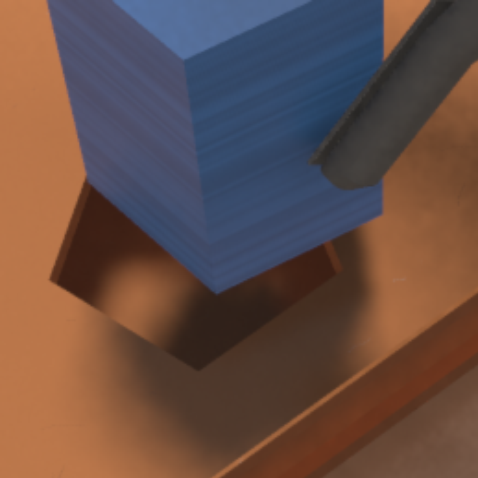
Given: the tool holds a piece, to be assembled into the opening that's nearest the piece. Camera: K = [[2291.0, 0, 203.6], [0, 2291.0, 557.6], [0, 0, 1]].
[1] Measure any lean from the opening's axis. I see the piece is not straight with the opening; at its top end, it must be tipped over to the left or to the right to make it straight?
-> It must be tipped to the right.

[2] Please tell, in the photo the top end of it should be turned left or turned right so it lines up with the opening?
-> right

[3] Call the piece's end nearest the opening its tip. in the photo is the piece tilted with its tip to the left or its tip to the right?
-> right

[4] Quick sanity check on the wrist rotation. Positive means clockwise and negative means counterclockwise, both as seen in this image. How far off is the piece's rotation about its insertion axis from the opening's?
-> 11°

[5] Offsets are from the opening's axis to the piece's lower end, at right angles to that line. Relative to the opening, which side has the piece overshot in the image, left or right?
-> Right

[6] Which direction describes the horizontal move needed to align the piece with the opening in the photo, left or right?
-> Left

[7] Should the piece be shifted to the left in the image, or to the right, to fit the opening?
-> It should be shifted to the left.

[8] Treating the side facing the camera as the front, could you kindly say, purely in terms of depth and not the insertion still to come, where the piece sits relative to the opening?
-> Behind it

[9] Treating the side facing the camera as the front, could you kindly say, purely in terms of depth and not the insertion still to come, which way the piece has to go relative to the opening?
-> Toward the front

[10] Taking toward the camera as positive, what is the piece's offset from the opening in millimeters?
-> -4.7 mm
